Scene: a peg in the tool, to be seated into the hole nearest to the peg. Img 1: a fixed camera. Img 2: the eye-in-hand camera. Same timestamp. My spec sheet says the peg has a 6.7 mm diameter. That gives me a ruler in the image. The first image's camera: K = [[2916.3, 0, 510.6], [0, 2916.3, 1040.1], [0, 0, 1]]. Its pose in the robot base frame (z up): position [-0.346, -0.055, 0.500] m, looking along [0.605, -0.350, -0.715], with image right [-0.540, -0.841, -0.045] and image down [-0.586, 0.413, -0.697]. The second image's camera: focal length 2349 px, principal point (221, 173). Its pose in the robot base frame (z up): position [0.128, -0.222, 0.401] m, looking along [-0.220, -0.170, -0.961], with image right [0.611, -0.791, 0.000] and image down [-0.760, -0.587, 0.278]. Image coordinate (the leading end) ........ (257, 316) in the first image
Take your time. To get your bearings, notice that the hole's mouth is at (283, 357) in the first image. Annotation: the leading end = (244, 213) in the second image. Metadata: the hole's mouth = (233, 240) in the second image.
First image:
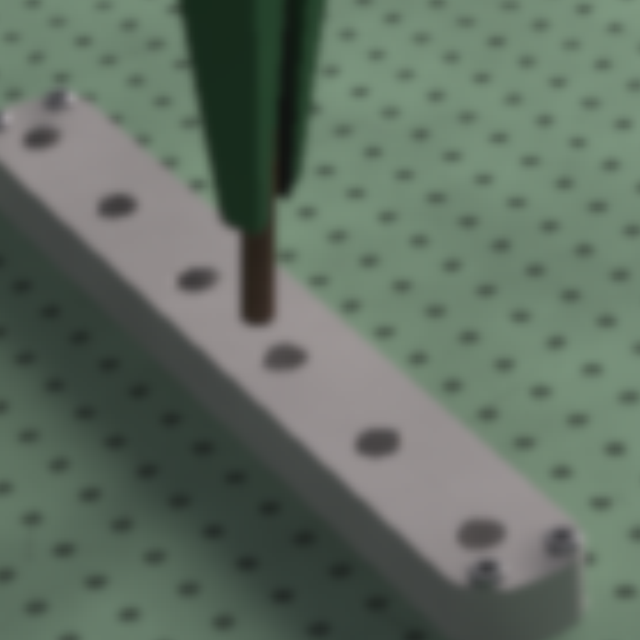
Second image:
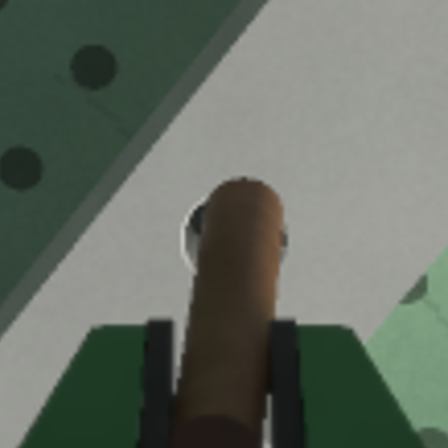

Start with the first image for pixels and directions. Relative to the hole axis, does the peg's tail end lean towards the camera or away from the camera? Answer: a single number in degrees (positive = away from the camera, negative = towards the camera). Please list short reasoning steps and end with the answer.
If it were straight, the peg would be seen about 59° from end-on
It's seen about 52° from end-on
Its tail end leans 59 - 52 = 7° towards the camera, so its leading end points away from the camera
=> -7
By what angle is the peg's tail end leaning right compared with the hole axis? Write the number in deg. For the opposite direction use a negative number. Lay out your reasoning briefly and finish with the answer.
Leading end at (257, 316)
10 mm back along its center line: (257, 271)
If it were straight, that would be at (251, 267)
The difference has a component of 5.4 px right
At about 5.51 px/mm, that's 5.4 / 5.51 = 1.0 mm
Its tail end leans asin(1.0 / 10) = 6° that way, so its leading end points left
=> 6
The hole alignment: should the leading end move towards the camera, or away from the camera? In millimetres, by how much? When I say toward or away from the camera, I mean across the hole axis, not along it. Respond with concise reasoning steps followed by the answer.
The first image: leading end at (257, 316), hole at (283, 357)
The second image: leading end at (244, 213), hole at (233, 240)
Let g be the gap along the axis, d the offset away from the first image's camera, and s the offset to the right in the first image
s ≈ -3.9 mm
In the first image it looks 7.9 mm out along the axis: 0.85 g + 0.53 d = 7.9
In the second image it looks 0.9 mm across the axis (right is positive): 0.9 d + 0.43 s = 0.9
Solving: g = 7.5 mm, d = 2.9 mm
=> towards, 2.9 mm
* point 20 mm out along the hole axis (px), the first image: (272, 261)
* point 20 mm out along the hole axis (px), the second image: (234, 316)
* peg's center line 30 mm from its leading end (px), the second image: (222, 387)
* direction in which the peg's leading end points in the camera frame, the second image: [0.06, -0.41, 0.91]
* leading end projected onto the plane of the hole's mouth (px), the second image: (243, 188)
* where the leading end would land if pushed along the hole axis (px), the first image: (261, 351)
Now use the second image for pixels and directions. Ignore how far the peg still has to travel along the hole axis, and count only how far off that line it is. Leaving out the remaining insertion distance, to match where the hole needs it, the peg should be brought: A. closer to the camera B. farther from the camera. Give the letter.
B
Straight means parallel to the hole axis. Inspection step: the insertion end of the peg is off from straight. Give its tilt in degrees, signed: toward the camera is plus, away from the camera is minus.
8°
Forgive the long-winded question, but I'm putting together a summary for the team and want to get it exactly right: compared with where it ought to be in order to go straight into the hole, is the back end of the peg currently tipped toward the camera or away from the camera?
Away
